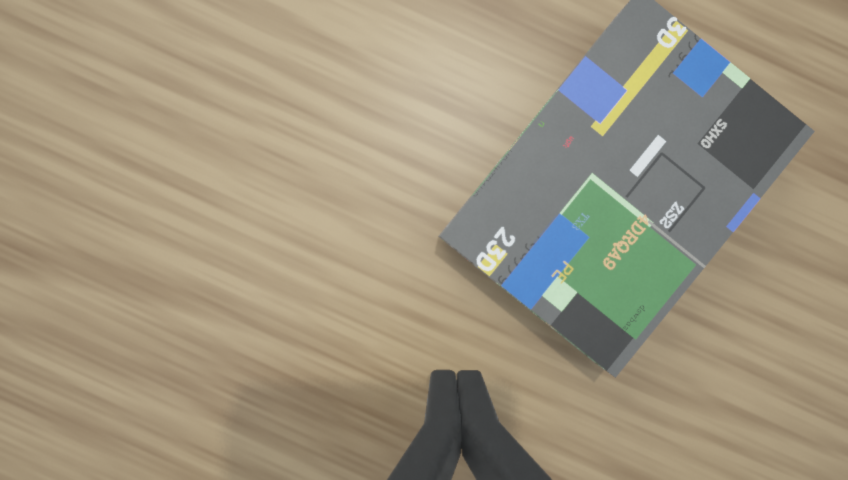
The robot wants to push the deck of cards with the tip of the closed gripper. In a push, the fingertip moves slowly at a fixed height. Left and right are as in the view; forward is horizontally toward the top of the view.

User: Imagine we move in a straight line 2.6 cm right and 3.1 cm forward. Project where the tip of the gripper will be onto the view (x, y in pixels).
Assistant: [547, 280]

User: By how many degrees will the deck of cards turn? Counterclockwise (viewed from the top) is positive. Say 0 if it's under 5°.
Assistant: 0
